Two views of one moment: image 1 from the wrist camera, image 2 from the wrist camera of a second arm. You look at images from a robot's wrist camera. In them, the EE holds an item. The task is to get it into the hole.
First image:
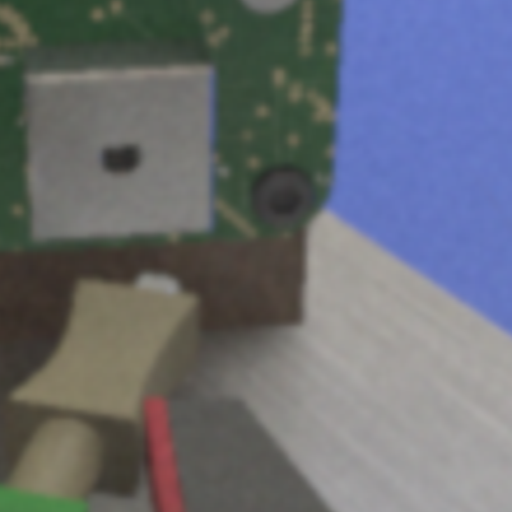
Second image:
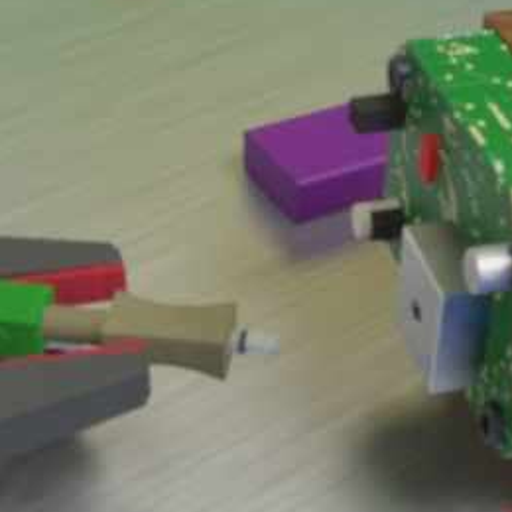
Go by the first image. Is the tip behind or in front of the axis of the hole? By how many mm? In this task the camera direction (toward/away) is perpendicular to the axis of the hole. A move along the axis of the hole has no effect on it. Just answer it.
1.8 mm behind
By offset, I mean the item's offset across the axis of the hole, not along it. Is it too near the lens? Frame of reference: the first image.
No
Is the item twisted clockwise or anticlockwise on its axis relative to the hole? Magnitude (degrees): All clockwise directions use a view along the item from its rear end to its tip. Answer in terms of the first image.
Can't tell exactly from this view: probably between 8° clockwise and 22° anticlockwise. I'd look again from closer, or from another side.
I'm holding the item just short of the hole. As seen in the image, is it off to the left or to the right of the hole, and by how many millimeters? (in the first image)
To the right, 1.3 mm
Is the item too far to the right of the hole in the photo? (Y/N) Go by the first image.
Y
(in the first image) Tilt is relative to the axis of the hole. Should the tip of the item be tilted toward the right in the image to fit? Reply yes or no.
no
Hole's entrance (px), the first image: (121, 157)
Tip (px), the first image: (159, 286)
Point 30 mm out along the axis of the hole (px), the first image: (151, 324)
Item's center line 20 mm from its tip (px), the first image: (89, 414)
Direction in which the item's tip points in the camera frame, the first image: [0.32, -0.51, 0.80]
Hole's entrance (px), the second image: (416, 310)
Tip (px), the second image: (276, 345)
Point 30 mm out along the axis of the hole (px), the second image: (216, 338)
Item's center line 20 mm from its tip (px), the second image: (142, 332)
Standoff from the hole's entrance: 21.5 mm
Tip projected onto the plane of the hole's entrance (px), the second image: (418, 324)
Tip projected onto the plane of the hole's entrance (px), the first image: (137, 171)
